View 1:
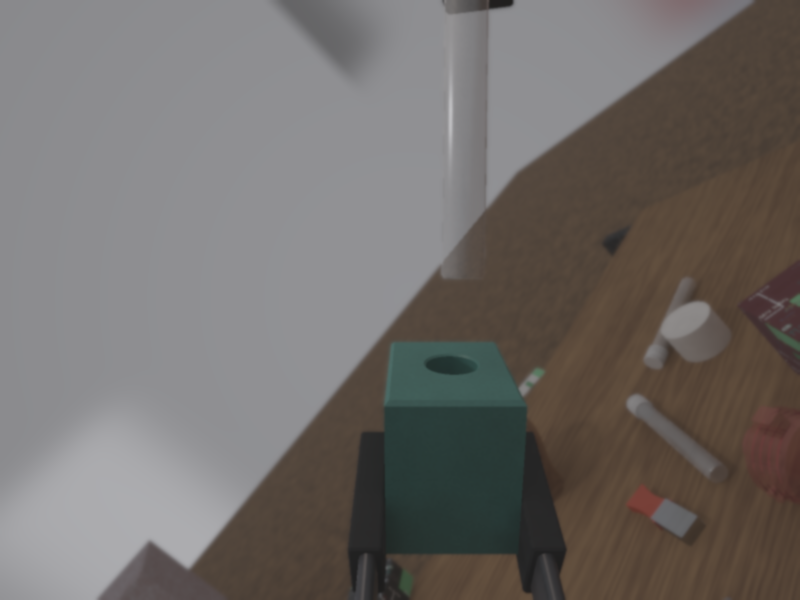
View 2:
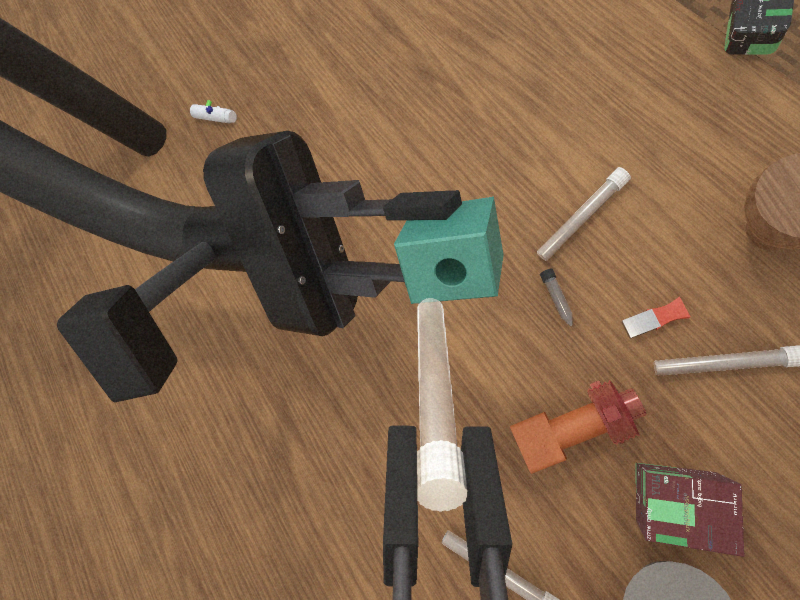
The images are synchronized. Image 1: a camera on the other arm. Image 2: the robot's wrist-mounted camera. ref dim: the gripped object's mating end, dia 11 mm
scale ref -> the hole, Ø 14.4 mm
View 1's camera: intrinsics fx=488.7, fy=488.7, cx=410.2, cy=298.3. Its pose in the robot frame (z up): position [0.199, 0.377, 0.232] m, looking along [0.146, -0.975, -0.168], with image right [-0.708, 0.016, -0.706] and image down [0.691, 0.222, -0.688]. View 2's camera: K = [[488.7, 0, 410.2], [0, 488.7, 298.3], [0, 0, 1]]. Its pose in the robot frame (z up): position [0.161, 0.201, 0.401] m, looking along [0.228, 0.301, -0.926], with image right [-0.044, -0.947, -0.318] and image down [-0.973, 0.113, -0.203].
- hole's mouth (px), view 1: (451, 363)
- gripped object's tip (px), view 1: (463, 278)
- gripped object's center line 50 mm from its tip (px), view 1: (465, 79)
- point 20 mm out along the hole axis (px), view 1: (453, 293)
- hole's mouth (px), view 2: (450, 272)
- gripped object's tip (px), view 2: (430, 308)
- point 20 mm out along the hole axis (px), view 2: (443, 296)
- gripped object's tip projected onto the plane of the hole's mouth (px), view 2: (440, 277)
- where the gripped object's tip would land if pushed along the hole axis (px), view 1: (460, 371)
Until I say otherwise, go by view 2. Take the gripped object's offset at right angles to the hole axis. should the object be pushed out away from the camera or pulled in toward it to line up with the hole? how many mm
pulled in toward the camera, 4.1 mm
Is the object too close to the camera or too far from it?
Too far
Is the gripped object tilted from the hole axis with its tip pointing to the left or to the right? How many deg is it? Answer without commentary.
left, 12°
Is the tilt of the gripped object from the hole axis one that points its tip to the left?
yes
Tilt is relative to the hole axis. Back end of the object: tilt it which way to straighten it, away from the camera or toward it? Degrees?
Away from the camera, 6°
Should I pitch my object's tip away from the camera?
No.
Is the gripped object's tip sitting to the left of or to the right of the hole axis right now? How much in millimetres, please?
left, 3.8 mm
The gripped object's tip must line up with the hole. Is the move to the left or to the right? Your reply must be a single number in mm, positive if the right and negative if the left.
3.8
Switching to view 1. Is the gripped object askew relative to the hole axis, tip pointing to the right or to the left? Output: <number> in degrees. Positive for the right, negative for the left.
1
